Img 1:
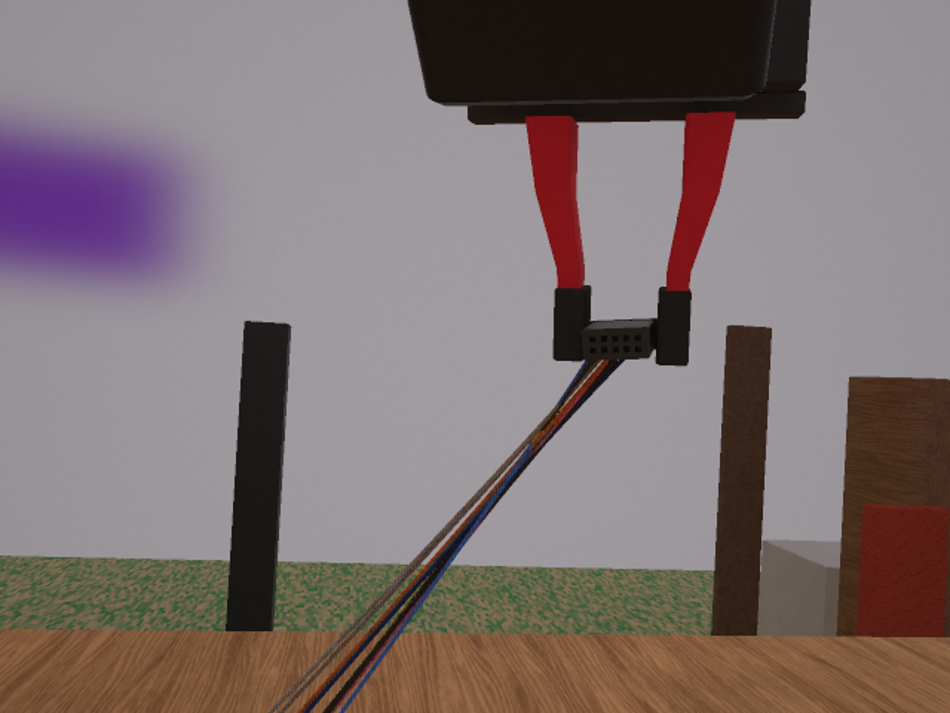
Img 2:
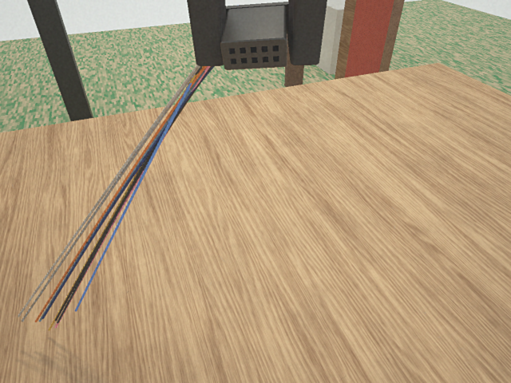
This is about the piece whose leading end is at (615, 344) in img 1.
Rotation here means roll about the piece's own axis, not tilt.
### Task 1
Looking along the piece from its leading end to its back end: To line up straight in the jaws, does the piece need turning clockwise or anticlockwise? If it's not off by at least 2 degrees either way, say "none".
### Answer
clockwise
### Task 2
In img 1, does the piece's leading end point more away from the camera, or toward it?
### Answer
toward
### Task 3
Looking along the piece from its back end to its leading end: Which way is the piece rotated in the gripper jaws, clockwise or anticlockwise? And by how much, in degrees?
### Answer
clockwise, 4.5 degrees
